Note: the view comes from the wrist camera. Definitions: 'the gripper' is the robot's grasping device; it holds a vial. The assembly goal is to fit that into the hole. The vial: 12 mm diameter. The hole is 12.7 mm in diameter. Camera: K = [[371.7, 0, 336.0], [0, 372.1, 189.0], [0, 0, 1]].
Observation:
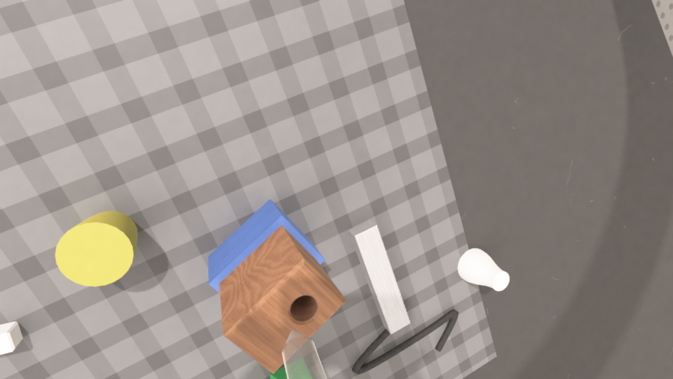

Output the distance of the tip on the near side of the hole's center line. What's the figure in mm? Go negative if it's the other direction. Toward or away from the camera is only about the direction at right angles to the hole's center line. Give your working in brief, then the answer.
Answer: Tip at (293, 333), hole at (304, 309)
Gap along the axis ≈ 19.6 mm
Pushed straight in, it lands at (284, 308)
Its miss has a component of 10.4 px to the near side
Scale that way ≈ 1.97 px/mm
Offset = 10.4 / 1.97 = 5.3 mm
Answer: +5.3
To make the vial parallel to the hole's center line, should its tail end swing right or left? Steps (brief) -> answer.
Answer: Tip at (293, 333)
20 mm back along its center line: (303, 367)
If it were straight, that would be at (306, 366)
The difference has a component of 3.4 px left
At about 3.07 px/mm, that's 3.4 / 3.07 = 1.1 mm
Its tail end leans asin(1.1 / 20) = 3° that way, so its tip points right
Answer: Right
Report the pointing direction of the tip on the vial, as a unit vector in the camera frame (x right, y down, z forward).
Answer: [-0.27, -0.22, 0.94]
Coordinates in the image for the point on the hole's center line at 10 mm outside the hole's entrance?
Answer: (310, 321)
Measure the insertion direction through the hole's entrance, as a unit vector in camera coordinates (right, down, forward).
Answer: [-0.33, -0.20, 0.92]
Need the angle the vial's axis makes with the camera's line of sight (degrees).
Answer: 35
